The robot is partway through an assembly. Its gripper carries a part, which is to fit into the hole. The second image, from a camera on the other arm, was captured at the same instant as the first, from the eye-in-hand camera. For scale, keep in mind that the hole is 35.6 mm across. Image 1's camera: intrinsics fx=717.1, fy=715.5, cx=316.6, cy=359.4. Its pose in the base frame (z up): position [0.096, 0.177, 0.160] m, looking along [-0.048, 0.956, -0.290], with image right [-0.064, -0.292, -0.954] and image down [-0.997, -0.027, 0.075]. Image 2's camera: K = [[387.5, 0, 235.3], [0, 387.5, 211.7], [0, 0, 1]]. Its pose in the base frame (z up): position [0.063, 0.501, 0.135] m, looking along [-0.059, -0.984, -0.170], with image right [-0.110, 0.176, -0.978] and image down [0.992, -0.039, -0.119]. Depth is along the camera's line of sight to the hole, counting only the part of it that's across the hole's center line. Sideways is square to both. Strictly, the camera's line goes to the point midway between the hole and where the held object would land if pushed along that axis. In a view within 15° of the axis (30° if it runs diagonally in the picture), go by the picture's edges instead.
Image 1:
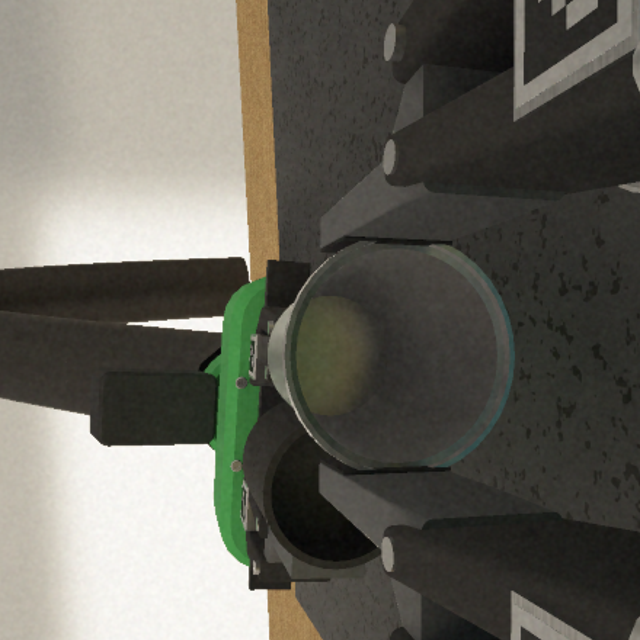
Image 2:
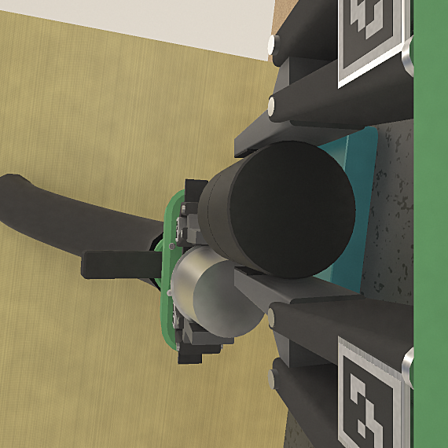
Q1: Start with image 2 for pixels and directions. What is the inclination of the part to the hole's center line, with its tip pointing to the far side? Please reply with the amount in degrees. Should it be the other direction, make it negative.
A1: -3
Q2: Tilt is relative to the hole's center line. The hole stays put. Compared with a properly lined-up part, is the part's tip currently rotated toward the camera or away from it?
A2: The tip is rotated 3° toward the camera.
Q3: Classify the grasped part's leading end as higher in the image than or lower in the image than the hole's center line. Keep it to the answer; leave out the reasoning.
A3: lower
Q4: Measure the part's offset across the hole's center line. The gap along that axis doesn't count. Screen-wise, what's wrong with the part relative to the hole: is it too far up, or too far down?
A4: It's too far down on the screen.
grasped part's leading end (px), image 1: (330, 355)
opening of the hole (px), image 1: (340, 492)
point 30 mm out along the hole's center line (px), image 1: (374, 522)
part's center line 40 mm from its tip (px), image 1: (386, 355)
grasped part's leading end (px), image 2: (231, 298)
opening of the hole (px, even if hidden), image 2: (245, 213)
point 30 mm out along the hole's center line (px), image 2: (227, 215)
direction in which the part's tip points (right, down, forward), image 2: [0.22, -0.06, -0.97]
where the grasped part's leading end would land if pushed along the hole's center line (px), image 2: (233, 300)
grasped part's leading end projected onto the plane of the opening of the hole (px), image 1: (327, 355)
